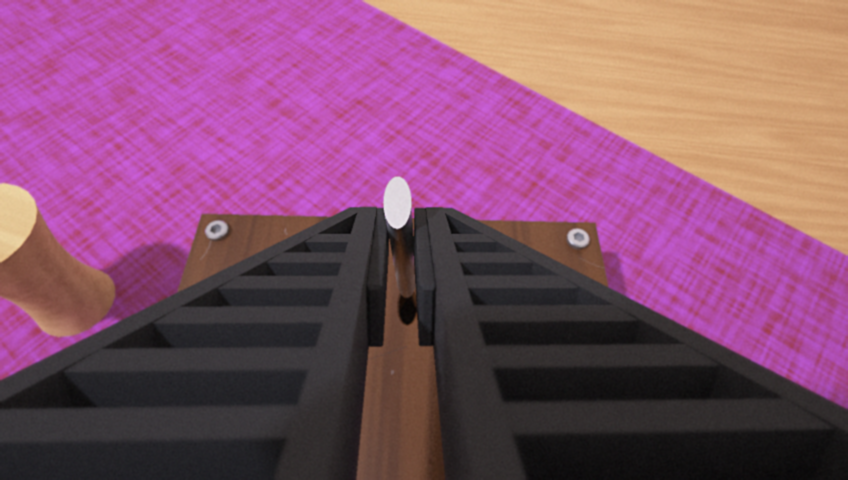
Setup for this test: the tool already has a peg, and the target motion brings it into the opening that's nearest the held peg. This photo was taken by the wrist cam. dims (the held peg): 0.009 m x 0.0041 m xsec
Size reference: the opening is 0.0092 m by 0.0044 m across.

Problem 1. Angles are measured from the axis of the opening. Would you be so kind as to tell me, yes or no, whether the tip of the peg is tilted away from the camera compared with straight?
Yes
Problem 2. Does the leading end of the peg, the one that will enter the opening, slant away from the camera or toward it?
away
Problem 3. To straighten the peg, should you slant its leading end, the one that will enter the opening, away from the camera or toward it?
toward
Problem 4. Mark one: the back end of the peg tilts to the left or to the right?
left
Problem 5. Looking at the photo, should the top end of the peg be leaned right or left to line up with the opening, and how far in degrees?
Right, 2°
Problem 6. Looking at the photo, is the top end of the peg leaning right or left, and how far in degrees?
Left, 2°
